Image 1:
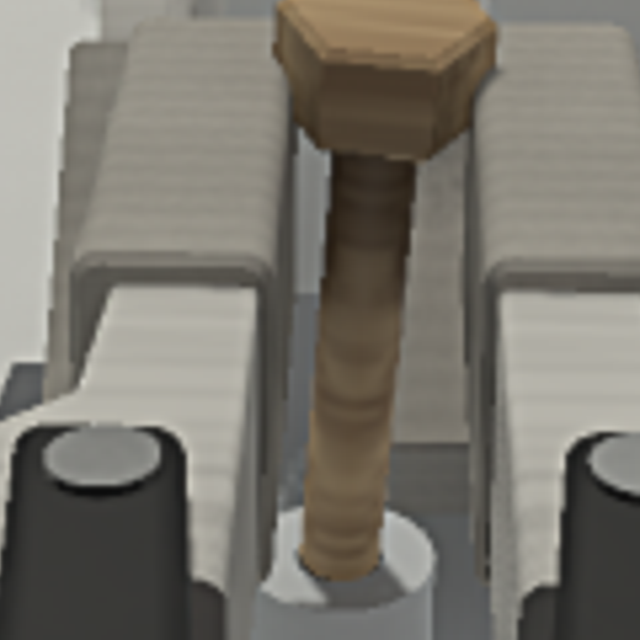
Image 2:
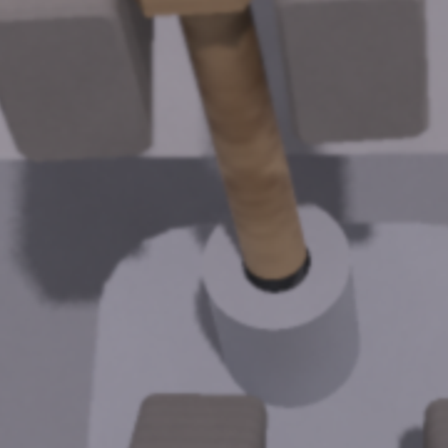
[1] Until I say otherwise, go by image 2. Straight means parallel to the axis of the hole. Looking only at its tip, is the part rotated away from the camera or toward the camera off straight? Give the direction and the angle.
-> Toward the camera, 9.3°
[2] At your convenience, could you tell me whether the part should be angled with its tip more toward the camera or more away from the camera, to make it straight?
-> Away
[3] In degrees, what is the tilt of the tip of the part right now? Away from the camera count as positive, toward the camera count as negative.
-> -9.3°
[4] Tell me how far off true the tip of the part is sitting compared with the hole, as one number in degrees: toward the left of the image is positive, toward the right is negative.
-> -2.2°
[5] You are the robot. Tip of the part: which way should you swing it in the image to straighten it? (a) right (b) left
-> b
